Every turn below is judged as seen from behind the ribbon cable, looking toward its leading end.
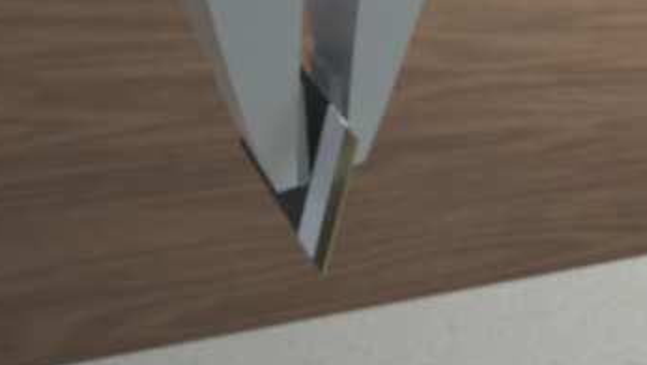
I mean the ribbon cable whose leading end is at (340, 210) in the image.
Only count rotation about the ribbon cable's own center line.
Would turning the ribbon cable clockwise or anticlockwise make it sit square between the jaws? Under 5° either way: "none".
clockwise
